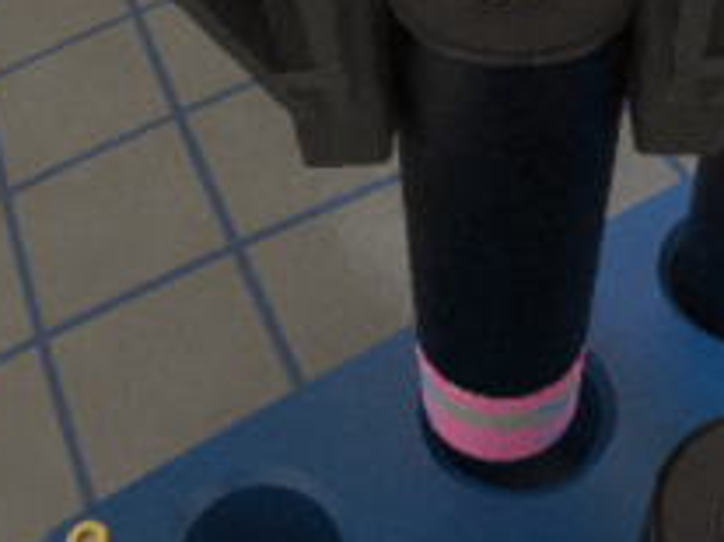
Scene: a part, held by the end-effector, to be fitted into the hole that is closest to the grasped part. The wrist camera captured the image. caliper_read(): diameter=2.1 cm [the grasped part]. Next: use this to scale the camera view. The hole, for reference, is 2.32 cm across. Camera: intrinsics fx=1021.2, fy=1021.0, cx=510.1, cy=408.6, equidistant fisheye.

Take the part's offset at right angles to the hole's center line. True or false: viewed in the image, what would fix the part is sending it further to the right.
True

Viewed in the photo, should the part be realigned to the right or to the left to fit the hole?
Right

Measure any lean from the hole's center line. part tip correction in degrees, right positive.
3

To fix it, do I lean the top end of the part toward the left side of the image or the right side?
Left side

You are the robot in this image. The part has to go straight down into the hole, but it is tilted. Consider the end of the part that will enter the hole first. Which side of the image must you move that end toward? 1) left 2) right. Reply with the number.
2

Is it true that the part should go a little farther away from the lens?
No

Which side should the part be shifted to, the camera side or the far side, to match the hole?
The camera side, 2.1 mm.

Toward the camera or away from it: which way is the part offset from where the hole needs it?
Away
